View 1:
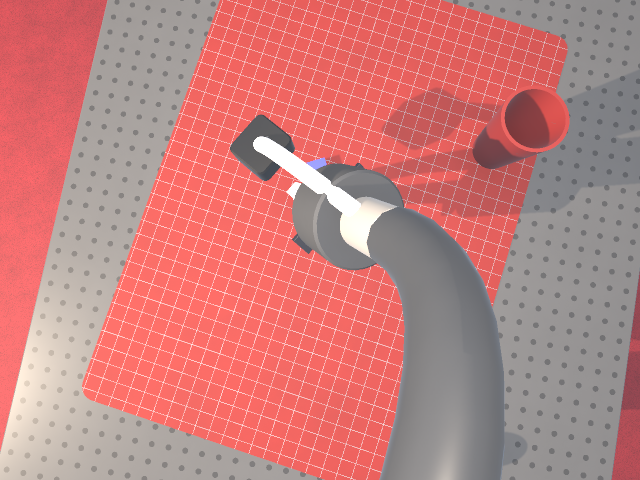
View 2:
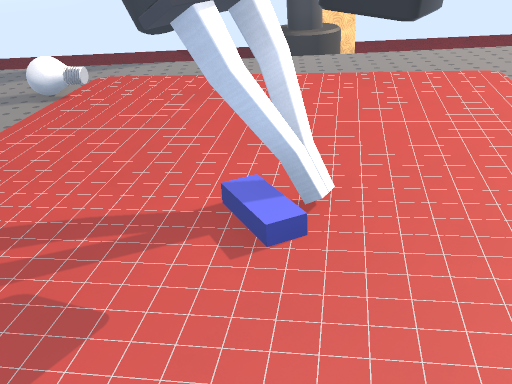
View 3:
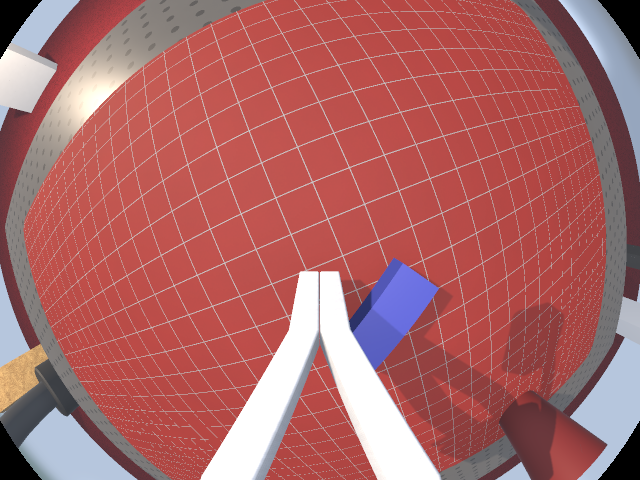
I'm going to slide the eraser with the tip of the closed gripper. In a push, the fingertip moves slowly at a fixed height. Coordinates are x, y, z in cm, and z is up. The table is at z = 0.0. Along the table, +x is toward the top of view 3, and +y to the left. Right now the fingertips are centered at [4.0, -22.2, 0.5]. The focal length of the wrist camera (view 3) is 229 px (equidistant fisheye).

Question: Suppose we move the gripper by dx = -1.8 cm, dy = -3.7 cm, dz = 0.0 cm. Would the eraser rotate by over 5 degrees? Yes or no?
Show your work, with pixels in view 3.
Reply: The push goes from [319, 281] to [402, 317].
In view 3, it goes mostly right.
The center of mass is at [380, 322].
The push's line passes above the center of mass.
Pushing right, above the center of mass, turns it clockwise.
Answer: Yes

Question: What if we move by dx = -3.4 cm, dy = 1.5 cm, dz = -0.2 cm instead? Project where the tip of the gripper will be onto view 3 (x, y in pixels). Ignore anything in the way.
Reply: [286, 348]

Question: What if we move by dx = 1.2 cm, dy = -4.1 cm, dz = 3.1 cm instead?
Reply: [458, 269]

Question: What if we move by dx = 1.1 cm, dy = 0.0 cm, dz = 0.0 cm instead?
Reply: [319, 255]
